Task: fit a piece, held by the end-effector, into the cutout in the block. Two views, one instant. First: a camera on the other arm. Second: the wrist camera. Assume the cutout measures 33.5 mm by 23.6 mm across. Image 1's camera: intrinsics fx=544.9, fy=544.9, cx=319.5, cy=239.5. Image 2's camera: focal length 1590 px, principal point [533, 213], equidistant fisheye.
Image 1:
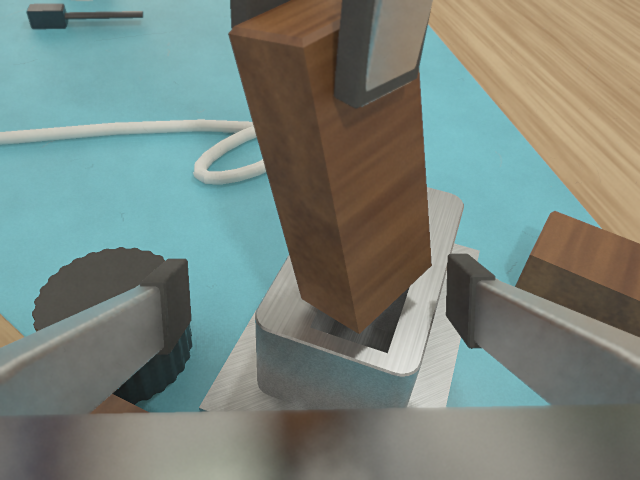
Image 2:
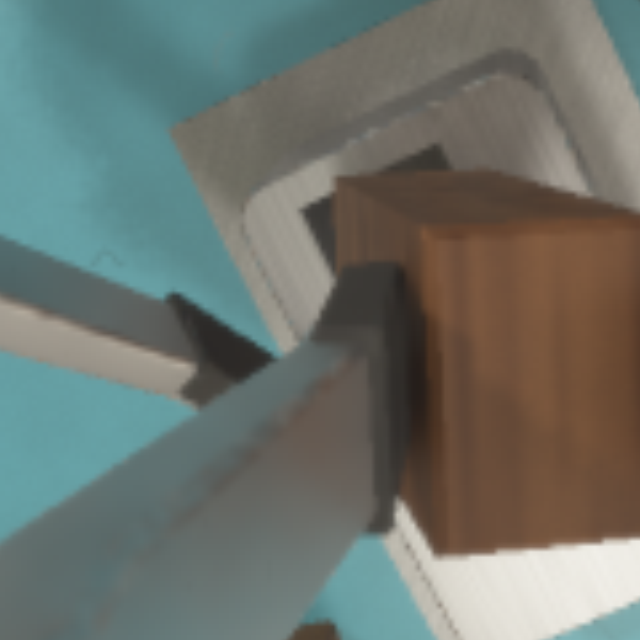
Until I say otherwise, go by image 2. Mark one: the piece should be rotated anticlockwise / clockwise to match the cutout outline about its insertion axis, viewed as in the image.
anticlockwise
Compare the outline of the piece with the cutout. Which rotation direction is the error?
Clockwise
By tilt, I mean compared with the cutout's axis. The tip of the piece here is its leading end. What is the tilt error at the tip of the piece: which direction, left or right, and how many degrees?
Left, 13°
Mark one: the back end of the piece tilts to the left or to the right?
right
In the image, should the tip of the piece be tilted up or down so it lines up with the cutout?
up
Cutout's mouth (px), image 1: [364, 298]
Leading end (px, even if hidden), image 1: [367, 285]
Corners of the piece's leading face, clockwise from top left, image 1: [307, 301], [374, 245], [426, 269], [359, 332]
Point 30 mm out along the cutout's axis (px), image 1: [378, 227]
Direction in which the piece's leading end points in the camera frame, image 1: [0.17, 0.77, 0.62]
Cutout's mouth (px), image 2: [417, 274]
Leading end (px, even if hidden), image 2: [414, 283]
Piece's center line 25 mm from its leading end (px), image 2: [444, 308]
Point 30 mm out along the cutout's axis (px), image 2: [403, 326]
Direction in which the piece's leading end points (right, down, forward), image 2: [-0.23, -0.09, 0.97]
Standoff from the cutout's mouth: 6.5 mm
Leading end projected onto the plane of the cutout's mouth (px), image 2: [417, 273]
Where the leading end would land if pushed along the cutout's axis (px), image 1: [364, 299]
